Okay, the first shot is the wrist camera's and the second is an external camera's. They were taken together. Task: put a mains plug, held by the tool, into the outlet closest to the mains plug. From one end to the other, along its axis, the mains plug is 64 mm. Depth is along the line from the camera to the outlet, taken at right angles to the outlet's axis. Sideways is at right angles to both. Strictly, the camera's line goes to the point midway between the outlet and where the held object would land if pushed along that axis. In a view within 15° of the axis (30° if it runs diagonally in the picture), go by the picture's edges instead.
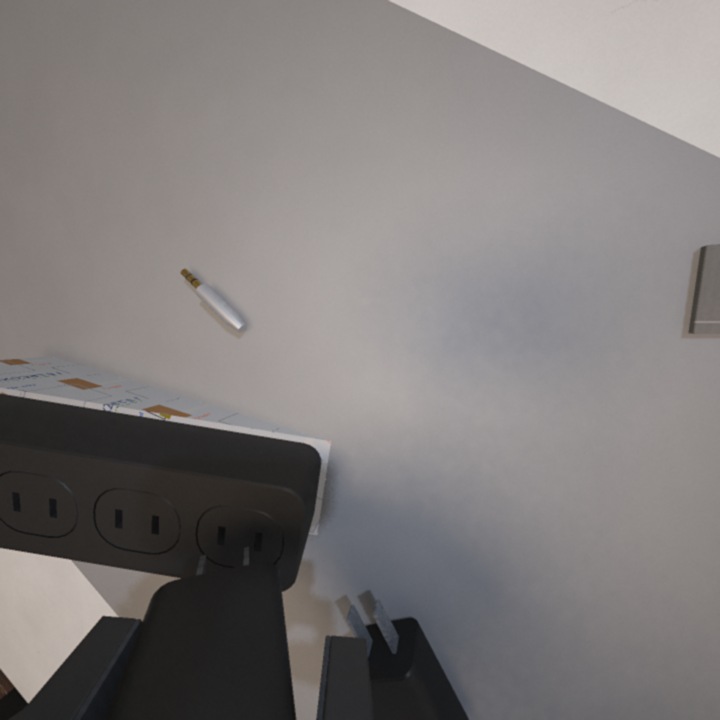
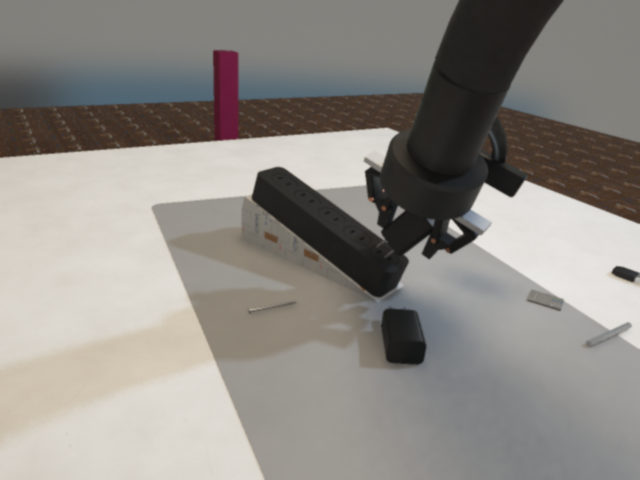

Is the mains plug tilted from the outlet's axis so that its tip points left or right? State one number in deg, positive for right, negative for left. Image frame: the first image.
-18
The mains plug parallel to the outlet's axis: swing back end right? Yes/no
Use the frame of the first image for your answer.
no
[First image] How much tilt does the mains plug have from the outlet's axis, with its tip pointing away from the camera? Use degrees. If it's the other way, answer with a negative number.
15
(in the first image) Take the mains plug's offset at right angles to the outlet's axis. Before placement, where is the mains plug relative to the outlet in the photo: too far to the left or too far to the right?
It's too far to the left.
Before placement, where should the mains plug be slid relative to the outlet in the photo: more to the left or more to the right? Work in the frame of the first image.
It should be slid more to the right.
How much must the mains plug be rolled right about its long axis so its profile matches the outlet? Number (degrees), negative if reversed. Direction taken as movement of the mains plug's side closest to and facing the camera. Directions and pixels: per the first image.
4
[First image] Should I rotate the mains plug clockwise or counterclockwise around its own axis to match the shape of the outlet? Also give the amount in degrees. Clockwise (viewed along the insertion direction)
clockwise, 4 deg
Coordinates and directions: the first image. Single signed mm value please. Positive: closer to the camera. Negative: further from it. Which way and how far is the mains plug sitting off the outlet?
-4.4
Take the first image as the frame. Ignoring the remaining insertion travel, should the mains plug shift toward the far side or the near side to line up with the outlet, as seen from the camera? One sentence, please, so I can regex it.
It should shift toward the near side.
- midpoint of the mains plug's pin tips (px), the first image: [225, 559]
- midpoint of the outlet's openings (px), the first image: [239, 539]
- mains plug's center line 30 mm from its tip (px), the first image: [213, 659]
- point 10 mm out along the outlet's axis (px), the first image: [224, 564]
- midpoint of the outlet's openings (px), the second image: [384, 255]
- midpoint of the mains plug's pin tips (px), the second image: [381, 251]
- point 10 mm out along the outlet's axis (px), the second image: [387, 247]
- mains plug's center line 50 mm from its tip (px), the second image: [418, 222]
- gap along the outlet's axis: 4.7 mm
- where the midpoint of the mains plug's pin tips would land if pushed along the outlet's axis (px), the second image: [380, 255]
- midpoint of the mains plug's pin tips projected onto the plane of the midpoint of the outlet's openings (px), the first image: [232, 547]
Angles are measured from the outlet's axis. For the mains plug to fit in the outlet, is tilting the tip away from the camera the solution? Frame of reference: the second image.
No
